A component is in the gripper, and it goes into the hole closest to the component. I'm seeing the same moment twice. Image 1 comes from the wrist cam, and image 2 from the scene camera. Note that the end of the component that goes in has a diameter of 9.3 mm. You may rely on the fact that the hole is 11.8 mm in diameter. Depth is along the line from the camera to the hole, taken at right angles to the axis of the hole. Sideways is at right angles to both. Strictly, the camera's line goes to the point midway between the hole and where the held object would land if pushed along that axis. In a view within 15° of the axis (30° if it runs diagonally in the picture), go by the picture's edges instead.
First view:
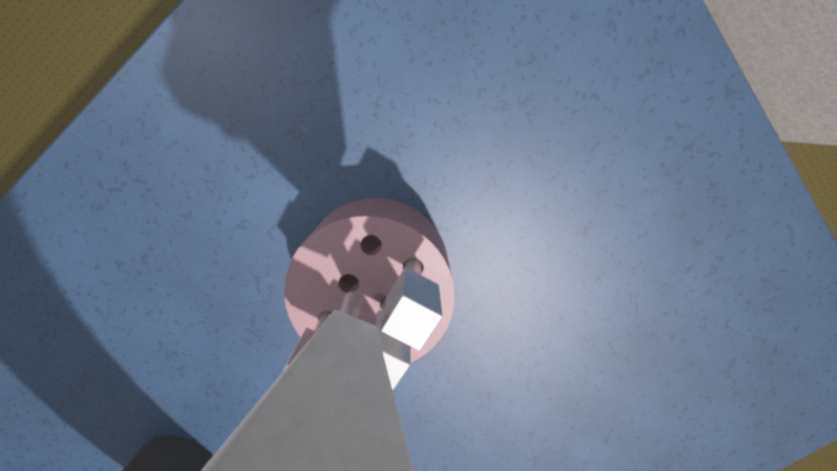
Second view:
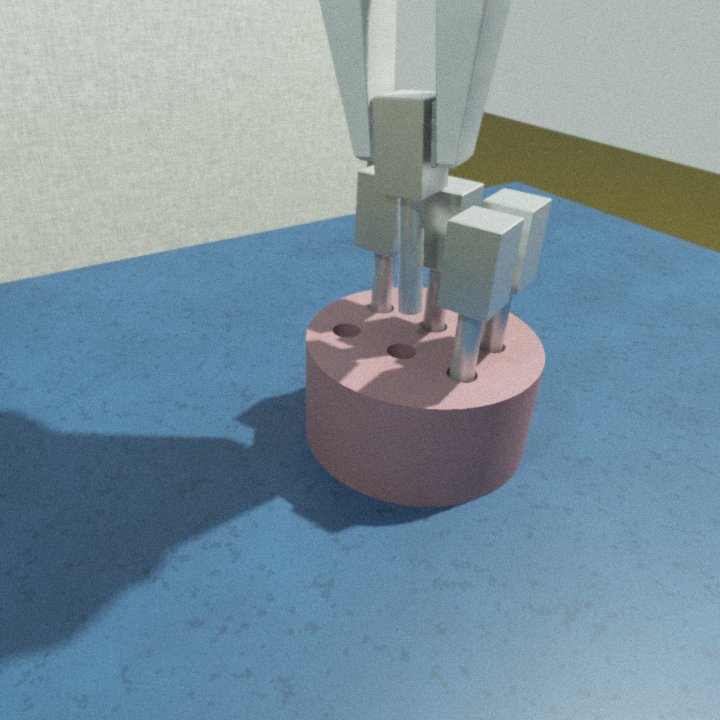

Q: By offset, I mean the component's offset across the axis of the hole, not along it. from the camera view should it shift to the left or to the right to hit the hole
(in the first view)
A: to the left

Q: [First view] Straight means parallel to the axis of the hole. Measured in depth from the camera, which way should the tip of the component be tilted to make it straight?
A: Toward the camera

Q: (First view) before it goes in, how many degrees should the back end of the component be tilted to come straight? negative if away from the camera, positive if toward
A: -5.0°

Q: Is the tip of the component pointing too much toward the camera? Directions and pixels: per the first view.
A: No
